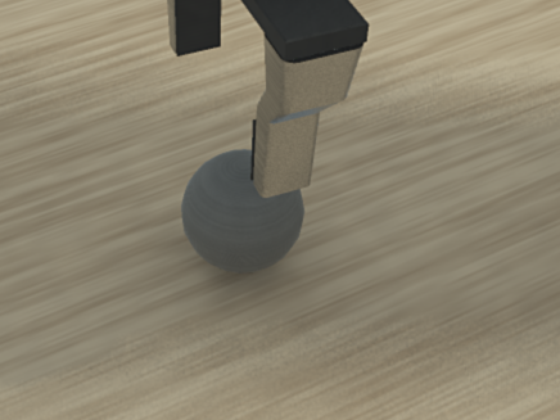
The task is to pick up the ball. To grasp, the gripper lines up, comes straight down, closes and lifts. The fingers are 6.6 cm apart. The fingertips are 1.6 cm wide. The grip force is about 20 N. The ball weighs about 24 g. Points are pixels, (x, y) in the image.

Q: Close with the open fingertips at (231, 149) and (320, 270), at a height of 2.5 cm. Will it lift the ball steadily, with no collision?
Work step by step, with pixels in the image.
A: Way in: clear.
The fingers overlap it by 1.7 cm from their tips.
Width at the pads: 4.0 cm
Once gripped, the pads press on it about 10° from head-on.
Weight: about 24 g
Center of mass: (242, 211), 0.8 cm horizontally from the middle of where it's gripped
The pads can hold that.
Answer: Yes.
